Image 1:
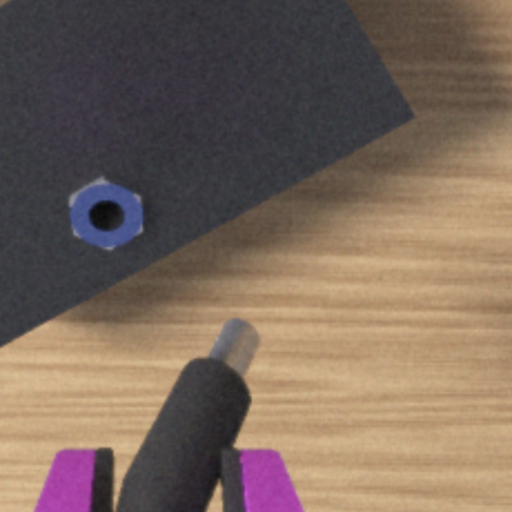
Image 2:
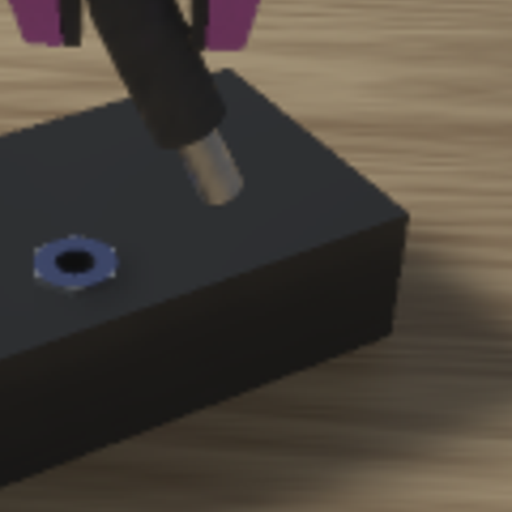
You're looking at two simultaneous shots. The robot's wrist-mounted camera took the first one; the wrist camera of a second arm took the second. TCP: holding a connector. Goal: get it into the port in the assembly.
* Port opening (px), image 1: (106, 215)
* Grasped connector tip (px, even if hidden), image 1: (243, 331)
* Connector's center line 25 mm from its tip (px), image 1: (172, 479)
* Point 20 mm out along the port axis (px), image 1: (97, 300)
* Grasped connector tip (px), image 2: (224, 195)
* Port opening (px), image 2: (75, 261)
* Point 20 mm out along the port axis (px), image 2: (69, 130)
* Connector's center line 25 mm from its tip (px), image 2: (139, 22)
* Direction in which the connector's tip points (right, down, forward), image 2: [0.41, 0.59, 0.69]
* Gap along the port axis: 16.3 mm
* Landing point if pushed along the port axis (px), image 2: (219, 302)
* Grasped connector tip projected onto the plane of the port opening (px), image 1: (232, 259)
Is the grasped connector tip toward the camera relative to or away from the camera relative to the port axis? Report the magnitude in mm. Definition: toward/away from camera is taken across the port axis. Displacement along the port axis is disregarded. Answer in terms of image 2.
Toward, 9.1 mm
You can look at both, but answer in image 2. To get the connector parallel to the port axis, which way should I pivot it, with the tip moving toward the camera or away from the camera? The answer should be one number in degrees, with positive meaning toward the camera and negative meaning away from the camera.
1
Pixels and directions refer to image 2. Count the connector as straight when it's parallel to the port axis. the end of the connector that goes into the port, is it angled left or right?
right
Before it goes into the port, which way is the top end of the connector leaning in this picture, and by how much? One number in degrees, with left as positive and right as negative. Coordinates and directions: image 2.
25°
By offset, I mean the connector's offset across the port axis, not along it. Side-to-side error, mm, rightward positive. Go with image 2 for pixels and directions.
19.5 mm
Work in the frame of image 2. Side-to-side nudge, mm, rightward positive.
-19.5 mm
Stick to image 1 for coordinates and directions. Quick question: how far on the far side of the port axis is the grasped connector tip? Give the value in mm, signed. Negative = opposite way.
8.8
